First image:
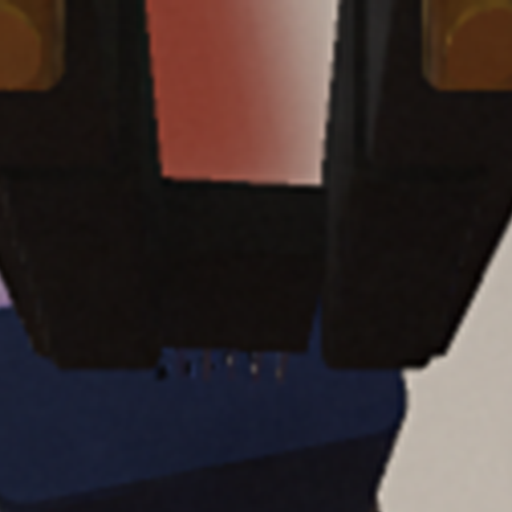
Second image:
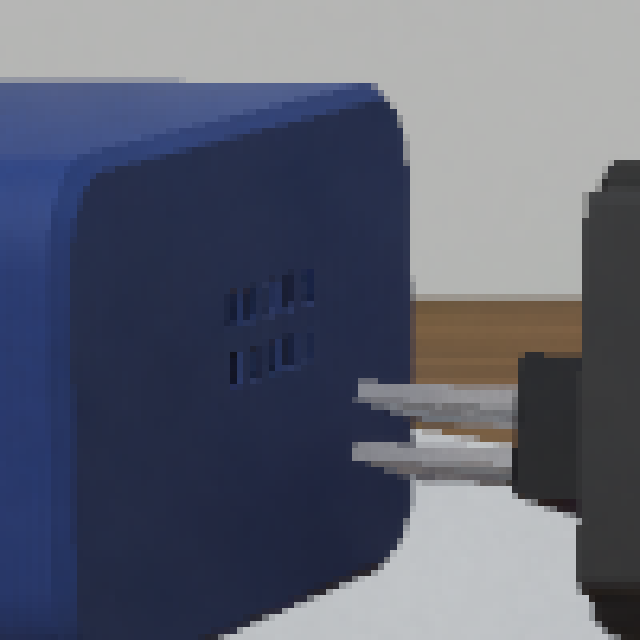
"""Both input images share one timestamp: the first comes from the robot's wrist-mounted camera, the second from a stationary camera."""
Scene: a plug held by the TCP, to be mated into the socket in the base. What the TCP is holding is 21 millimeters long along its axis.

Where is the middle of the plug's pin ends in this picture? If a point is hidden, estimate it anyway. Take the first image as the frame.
(230,365)
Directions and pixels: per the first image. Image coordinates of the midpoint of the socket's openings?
(206,351)
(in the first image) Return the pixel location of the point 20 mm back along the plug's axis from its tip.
(244,221)
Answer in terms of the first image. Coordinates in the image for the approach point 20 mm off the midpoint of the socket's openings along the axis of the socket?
(205,207)
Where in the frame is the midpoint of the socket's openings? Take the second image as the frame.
(272,327)
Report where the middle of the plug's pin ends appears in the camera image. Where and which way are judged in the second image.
(389,432)
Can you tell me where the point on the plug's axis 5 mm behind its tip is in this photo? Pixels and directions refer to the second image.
(501,437)
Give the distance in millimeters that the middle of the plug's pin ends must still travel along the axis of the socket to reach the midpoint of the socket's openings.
4.7 mm
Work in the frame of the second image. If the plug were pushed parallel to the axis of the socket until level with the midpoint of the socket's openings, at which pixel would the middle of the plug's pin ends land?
(285,430)
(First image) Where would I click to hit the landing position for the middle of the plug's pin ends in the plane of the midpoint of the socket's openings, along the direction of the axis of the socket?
(229,391)
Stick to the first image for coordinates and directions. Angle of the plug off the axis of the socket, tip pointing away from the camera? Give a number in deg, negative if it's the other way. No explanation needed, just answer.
+1.1
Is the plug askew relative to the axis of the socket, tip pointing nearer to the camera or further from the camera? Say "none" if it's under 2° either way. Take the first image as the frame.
none
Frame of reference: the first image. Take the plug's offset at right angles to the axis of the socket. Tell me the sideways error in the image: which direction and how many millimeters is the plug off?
Right, 2.6 mm
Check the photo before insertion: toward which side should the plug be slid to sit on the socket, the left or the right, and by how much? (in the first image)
The left, 2.6 mm
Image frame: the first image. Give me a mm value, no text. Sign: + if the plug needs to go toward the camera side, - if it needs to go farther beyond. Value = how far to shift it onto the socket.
-4.1
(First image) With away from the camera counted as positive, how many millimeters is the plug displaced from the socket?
-4.1 mm
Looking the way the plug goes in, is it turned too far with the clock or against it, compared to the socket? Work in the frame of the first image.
With it
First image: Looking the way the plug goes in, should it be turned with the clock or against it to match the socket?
Against it
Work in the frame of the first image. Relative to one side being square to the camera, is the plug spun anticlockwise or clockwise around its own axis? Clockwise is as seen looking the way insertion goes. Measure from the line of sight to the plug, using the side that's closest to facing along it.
Anticlockwise
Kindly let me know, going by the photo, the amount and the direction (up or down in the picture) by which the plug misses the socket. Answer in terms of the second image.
Down, 4.4 mm
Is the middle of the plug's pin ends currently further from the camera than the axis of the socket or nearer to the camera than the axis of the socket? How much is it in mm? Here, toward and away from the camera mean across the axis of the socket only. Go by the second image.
Further, 2.1 mm
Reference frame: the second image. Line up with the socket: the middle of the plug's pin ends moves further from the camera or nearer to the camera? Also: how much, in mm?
Nearer, 2.1 mm
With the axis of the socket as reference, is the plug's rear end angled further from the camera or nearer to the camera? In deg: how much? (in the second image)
Further, 1.8°
